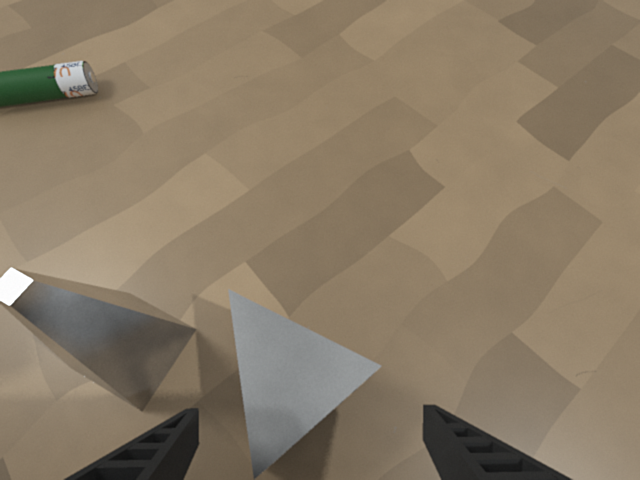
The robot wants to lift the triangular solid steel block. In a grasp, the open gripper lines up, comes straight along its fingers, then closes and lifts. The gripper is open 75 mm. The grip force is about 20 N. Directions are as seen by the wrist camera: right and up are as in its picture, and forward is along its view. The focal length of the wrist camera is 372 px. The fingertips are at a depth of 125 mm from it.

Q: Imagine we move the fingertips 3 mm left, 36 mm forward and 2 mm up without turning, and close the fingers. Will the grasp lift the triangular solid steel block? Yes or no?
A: Yes

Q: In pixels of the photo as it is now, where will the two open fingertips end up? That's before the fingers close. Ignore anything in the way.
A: (219, 379) and (393, 377)
